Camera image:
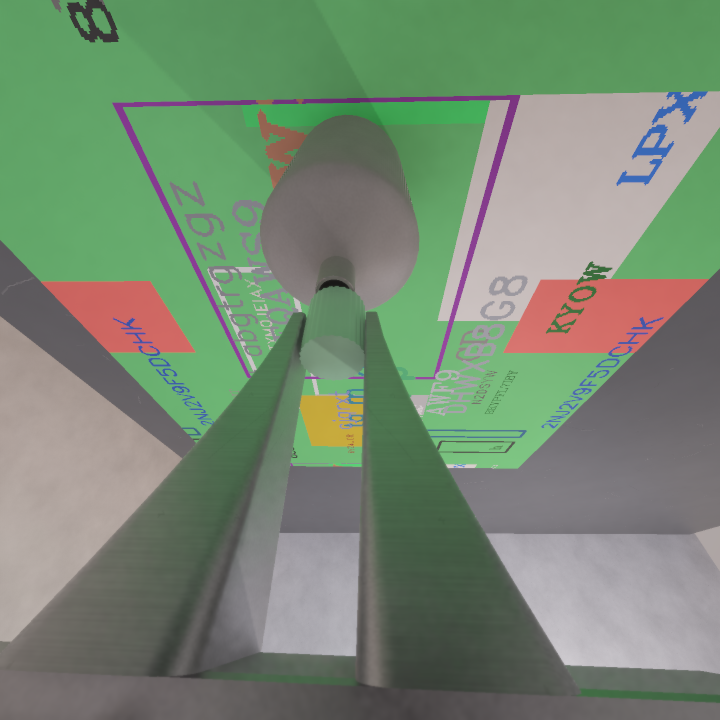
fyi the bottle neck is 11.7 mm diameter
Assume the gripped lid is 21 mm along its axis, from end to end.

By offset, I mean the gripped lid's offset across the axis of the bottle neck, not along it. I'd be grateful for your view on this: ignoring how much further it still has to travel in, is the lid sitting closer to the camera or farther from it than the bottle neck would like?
farther

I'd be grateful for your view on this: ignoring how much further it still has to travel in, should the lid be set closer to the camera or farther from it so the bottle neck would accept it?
closer

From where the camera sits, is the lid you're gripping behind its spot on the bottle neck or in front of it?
Behind

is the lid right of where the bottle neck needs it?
yes

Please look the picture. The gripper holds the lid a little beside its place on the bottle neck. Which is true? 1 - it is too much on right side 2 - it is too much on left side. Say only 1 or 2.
1
